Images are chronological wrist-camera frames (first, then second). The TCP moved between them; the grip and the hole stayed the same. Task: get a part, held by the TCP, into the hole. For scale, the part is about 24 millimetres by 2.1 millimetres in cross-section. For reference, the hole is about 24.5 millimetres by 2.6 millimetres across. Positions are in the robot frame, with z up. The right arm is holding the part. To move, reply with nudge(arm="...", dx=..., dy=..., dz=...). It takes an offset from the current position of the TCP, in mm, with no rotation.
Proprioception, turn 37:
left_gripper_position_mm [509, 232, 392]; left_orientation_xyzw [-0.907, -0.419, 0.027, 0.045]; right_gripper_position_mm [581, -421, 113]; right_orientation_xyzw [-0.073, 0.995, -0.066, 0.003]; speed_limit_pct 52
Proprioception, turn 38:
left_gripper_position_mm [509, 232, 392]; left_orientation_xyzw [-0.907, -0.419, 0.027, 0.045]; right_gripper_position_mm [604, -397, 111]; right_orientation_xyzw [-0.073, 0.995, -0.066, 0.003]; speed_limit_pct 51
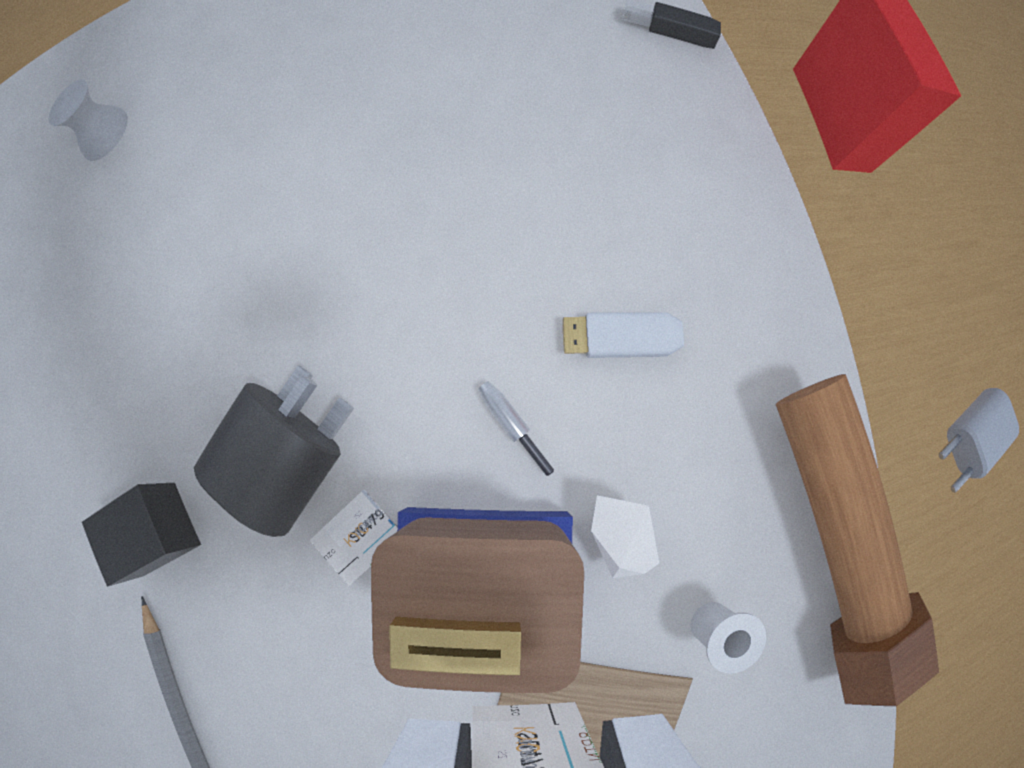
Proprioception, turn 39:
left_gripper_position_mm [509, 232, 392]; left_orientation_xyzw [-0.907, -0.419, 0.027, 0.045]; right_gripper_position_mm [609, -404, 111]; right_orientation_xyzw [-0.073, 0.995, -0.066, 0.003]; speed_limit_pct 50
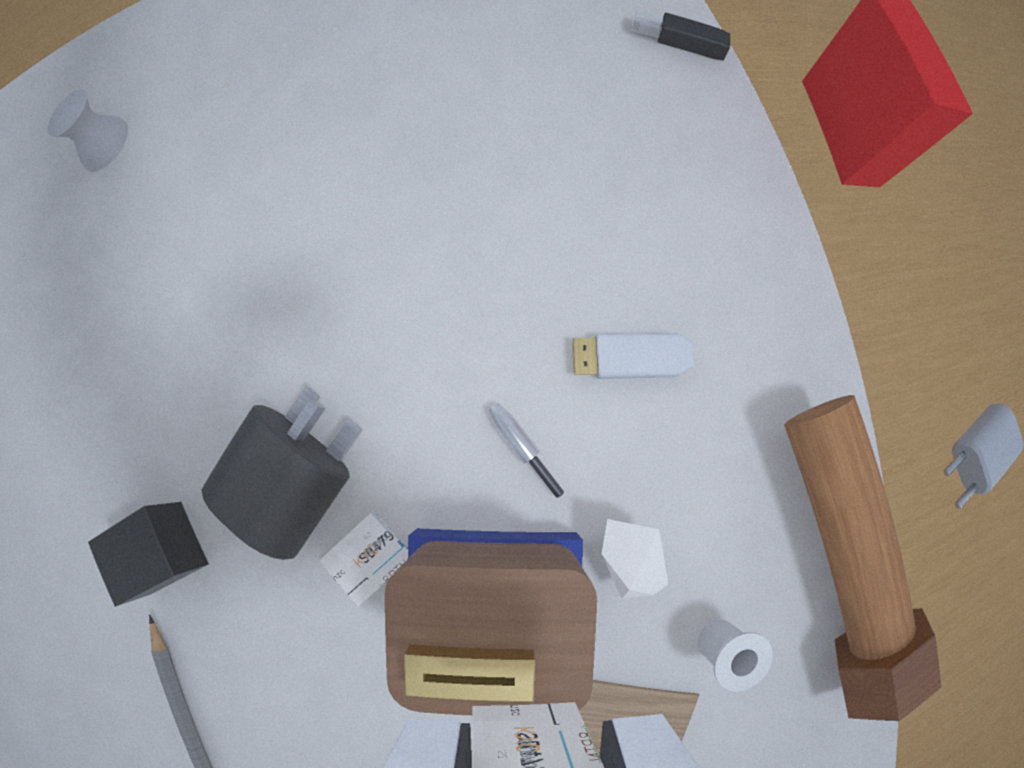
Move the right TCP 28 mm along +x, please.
nudge(arm="right", dx=28, dy=0, dz=0)
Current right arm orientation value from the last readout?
[-0.073, 0.995, -0.066, 0.003]
